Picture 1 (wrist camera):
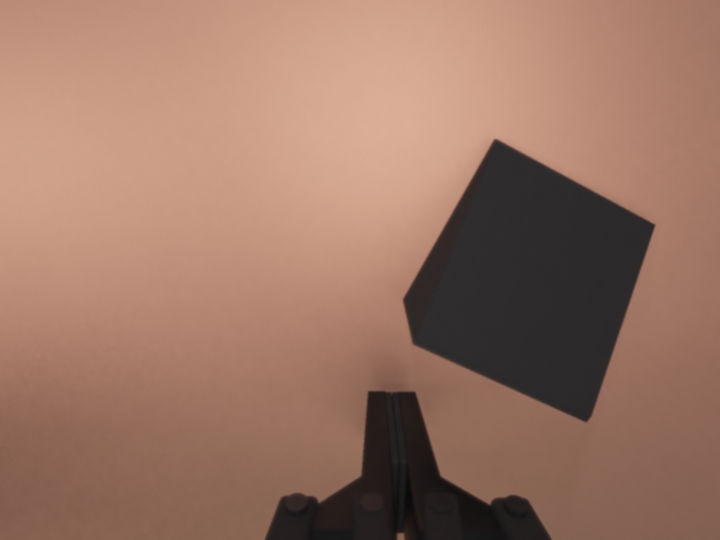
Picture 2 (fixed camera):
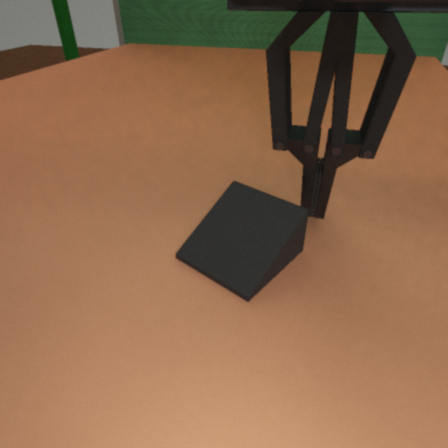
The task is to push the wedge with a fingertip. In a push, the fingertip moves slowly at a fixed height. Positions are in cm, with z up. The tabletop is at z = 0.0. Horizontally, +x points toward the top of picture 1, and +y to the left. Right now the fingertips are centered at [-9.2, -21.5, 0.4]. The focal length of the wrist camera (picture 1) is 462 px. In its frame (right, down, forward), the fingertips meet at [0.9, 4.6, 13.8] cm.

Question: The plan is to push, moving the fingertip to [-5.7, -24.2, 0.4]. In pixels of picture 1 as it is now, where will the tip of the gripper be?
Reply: [491, 315]

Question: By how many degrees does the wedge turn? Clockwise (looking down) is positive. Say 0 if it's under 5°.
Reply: 0

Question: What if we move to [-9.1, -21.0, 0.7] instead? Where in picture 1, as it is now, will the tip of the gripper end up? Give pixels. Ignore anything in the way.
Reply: [373, 426]
